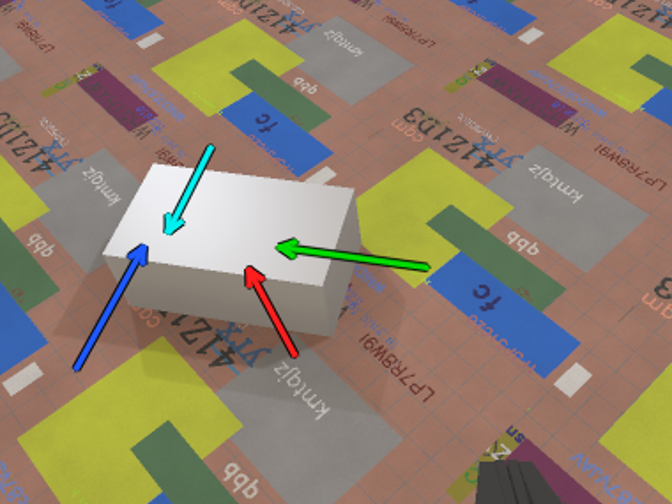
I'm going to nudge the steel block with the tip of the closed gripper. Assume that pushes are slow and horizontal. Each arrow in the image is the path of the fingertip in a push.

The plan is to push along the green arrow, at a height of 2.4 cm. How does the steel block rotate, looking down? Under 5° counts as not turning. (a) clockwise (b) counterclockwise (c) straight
c
